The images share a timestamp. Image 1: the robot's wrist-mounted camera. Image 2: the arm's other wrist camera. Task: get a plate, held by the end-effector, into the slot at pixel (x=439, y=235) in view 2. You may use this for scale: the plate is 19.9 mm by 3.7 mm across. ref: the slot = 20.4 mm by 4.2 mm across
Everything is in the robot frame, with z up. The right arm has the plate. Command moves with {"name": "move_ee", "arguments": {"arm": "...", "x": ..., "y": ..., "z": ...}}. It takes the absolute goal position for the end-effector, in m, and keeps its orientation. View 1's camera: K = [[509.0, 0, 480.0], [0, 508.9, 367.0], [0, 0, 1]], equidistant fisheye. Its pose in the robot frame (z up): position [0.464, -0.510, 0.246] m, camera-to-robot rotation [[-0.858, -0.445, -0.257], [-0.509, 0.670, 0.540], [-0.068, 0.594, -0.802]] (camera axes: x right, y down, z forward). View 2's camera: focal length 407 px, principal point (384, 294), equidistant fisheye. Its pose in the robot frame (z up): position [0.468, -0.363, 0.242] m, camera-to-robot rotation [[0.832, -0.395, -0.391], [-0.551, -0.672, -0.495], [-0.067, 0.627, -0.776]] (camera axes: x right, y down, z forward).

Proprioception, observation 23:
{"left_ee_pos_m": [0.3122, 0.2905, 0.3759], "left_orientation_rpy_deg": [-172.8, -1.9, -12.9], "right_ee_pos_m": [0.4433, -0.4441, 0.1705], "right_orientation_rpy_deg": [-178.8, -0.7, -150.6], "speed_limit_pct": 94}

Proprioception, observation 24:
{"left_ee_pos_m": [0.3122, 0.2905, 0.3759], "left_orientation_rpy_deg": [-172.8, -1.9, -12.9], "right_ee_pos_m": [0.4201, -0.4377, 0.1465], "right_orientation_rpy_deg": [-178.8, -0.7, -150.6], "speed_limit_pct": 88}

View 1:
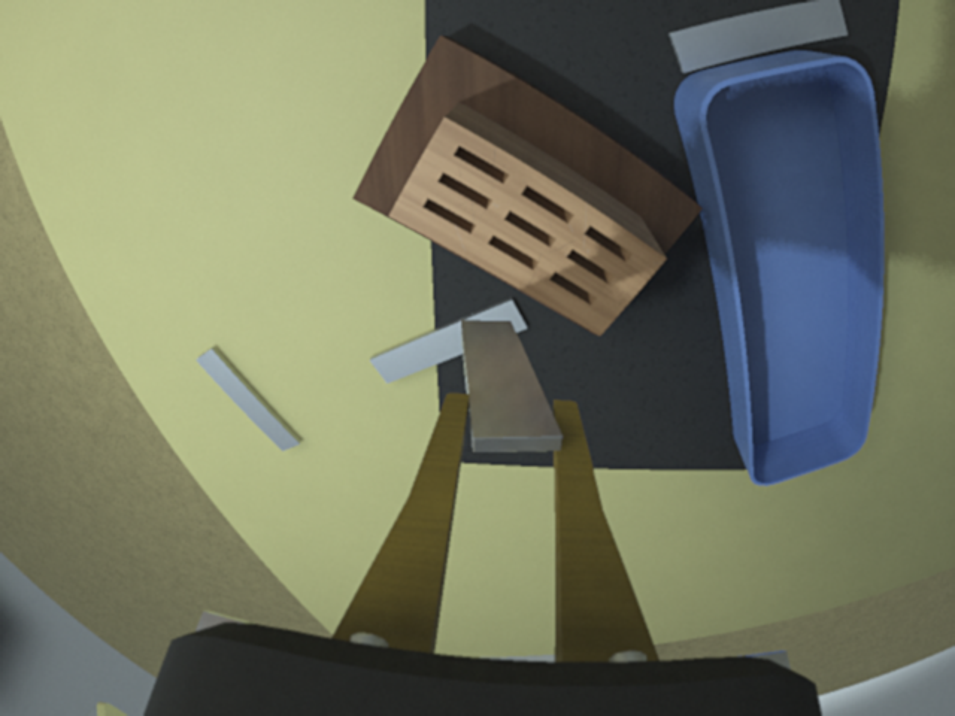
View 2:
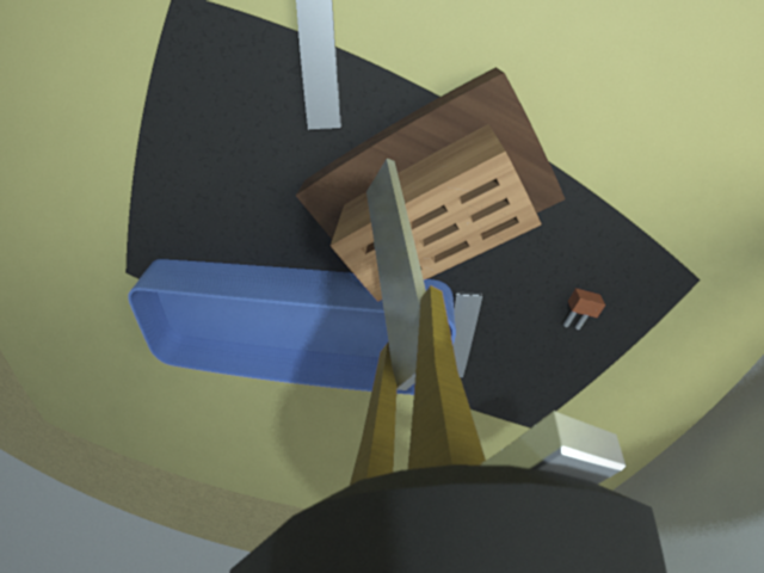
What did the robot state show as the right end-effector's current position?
[0.4201, -0.4377, 0.1465]

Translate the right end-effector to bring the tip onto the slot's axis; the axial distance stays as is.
{"name": "move_ee", "arguments": {"arm": "right", "x": 0.4265, "y": -0.4797, "z": 0.1465}}

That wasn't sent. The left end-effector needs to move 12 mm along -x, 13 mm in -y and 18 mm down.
{"name": "move_ee", "arguments": {"arm": "left", "x": 0.3002, "y": 0.2775, "z": 0.3579}}

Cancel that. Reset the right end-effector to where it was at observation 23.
{"name": "move_ee", "arguments": {"arm": "right", "x": 0.4433, "y": -0.4441, "z": 0.1705}}
